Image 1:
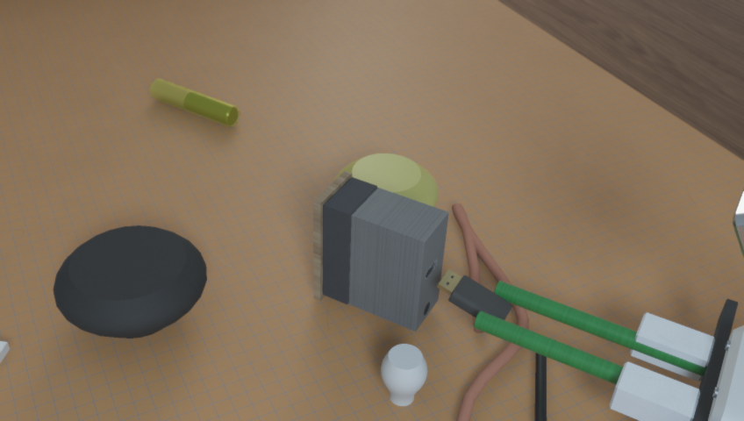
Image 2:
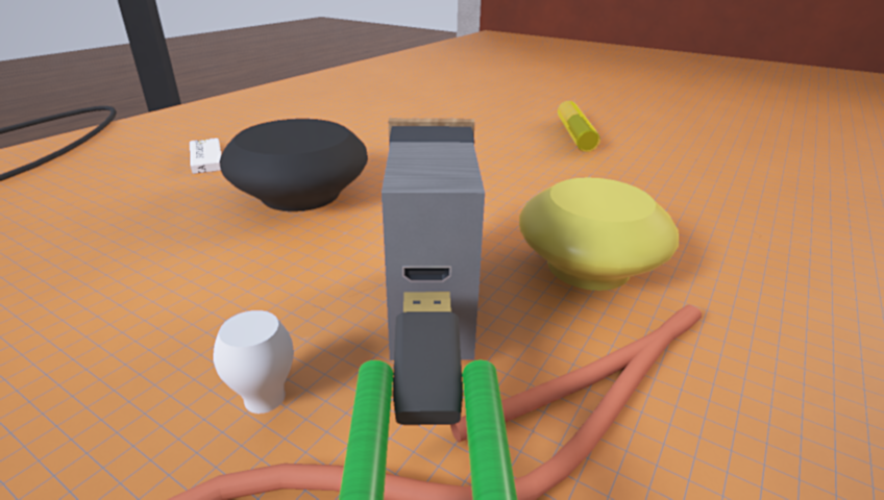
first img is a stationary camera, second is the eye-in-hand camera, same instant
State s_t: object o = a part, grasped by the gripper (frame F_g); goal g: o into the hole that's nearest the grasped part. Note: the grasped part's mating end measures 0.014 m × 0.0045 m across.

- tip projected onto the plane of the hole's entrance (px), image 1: (430, 274)
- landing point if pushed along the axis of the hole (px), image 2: (426, 283)
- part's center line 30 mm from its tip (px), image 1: (489, 308)
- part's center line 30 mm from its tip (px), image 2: (427, 383)
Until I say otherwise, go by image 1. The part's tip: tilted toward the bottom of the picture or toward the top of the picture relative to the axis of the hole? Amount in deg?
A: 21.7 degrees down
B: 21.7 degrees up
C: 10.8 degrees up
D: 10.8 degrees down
C
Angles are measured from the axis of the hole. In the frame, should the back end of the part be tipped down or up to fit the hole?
up
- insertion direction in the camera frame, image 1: [-0.88, -0.32, 0.36]
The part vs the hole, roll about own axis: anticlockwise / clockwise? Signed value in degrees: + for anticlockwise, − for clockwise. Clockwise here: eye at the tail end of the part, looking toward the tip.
-0.4
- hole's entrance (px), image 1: (431, 269)
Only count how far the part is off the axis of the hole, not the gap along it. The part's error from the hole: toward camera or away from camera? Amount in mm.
Away from camera, 2.5 mm.
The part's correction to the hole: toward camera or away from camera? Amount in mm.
Toward camera, 2.5 mm.
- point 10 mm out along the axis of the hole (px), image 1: (447, 275)
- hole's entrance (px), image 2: (426, 274)
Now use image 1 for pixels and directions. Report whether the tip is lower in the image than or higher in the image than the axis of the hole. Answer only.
lower
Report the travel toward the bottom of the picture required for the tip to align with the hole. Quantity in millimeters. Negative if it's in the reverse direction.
-2.6
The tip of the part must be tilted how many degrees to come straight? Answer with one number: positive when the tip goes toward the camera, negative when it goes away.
-10.9°
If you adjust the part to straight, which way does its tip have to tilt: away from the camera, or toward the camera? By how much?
Away from the camera, 10.9 degrees
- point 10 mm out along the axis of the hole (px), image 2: (426, 292)
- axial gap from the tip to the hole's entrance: 6.8 mm
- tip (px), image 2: (426, 295)
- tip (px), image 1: (441, 278)
